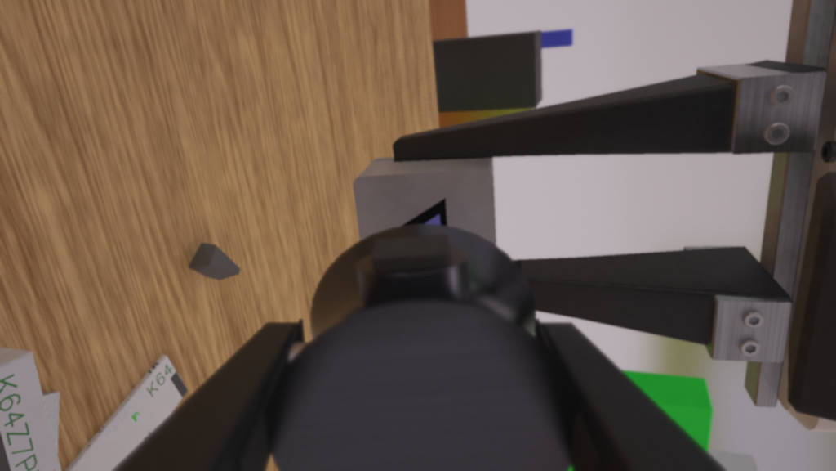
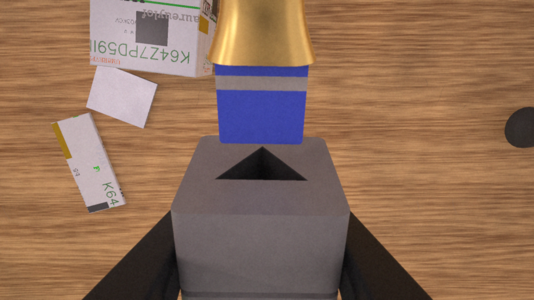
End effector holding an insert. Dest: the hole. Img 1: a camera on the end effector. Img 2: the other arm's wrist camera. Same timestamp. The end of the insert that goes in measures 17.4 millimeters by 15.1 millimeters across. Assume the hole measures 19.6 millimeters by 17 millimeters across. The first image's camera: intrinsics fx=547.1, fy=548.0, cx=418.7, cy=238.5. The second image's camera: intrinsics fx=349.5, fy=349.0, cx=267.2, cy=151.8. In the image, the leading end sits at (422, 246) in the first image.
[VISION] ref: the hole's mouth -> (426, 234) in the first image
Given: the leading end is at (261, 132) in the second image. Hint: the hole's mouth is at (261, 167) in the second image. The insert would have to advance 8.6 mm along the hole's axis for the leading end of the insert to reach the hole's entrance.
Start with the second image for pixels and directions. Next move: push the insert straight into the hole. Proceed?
Not yet. Swing the insert's back end 7 degrees away from the camera, pivoting on its leading end. Then slide it straight in.
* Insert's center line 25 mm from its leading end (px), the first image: (422, 287)
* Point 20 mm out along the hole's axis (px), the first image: (417, 263)
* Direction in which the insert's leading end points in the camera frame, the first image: [0.00, -0.34, 0.94]
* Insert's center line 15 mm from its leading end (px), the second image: (262, 67)
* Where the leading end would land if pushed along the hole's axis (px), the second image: (261, 166)
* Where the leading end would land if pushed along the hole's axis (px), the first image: (425, 235)

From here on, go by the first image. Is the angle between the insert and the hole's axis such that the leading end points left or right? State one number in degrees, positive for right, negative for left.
-6

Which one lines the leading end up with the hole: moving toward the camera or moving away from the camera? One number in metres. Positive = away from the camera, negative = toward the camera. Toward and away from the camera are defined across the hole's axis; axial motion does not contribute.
0.000
